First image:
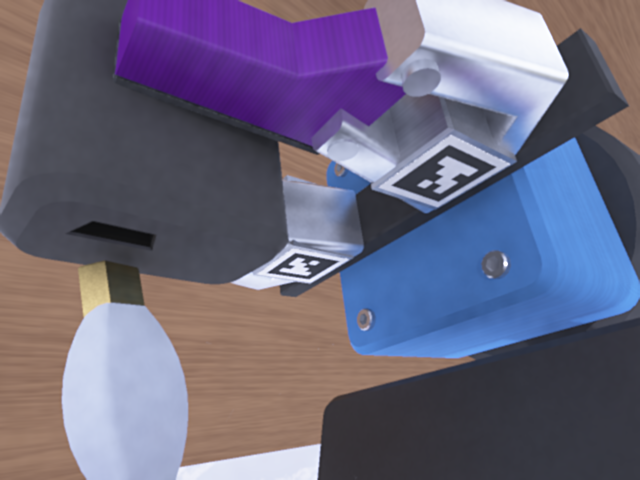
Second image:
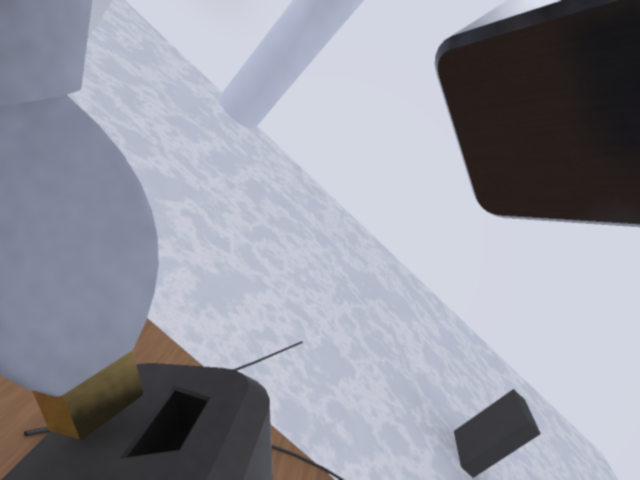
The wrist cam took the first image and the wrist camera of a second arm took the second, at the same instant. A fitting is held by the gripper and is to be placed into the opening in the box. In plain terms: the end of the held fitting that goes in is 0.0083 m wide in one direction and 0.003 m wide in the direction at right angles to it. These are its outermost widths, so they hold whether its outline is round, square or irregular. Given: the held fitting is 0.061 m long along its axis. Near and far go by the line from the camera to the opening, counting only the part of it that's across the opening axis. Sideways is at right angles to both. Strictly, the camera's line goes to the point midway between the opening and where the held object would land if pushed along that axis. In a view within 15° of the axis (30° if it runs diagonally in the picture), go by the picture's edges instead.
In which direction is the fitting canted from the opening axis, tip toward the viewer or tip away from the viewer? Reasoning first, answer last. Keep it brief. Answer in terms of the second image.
If it were straight, the fitting would be seen about 57° from end-on
It's seen about 48° from end-on
Its tail end leans 57 - 48 = 9° toward the viewer, so its tip points away from the viewer
Answer: away
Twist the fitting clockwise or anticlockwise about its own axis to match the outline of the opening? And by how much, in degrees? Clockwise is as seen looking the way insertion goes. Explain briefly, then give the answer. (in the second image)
Across its tip, its midline runs from [60, 441] to [143, 381]
Matched to the opening, that would run from [78, 448] to [127, 377]
So it's rolled about 28° clockwise
Answer: 28° anticlockwise
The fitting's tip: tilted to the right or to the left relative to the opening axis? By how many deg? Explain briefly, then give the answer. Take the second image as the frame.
Tip at [104, 409]
20 mm back along its center line: [36, 207]
If it were straight, that would be at [70, 192]
The difference has a component of 30.8 px to the left
At about 15.47 px/mm, that's 30.8 / 15.47 = 2.0 mm
Its tail end leans asin(2.0 / 20) = 6° that way, so its tip points to the right
Answer: 6° right
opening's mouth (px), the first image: [118, 235]
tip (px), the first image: [112, 267]
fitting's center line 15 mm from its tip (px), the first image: [129, 385]
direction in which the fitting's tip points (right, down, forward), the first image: [-0.27, -0.92, 0.28]
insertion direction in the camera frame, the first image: [-0.12, -0.90, 0.42]
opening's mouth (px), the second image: [173, 419]
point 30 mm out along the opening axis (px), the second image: [135, 82]
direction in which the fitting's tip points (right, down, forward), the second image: [0.02, 0.89, 0.46]
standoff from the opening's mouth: 1.8 mm
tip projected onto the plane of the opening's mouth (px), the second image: [107, 425]
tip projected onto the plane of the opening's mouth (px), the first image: [113, 254]
